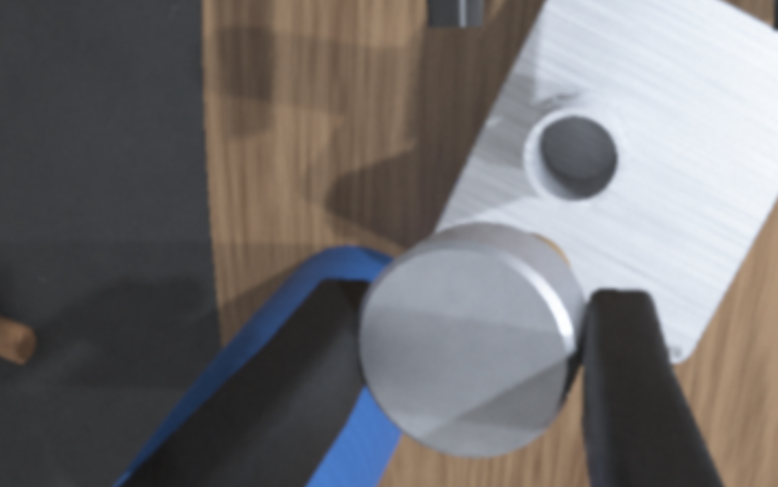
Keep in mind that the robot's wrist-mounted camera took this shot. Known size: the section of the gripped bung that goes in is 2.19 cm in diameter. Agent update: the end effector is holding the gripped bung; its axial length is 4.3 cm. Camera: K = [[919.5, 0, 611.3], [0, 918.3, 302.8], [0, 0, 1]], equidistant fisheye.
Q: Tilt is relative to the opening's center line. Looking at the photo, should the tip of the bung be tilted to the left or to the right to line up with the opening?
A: To the left.

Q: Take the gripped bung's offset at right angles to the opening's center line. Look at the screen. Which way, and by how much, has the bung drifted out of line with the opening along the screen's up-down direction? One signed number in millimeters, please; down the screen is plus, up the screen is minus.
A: +11.7 mm

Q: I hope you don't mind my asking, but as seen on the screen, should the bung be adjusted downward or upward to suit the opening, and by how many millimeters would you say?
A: Upward, 11.7 mm

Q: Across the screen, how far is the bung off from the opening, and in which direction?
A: 5.3 mm to the left

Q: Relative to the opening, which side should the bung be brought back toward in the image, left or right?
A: Right

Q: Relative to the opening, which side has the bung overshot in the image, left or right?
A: Left
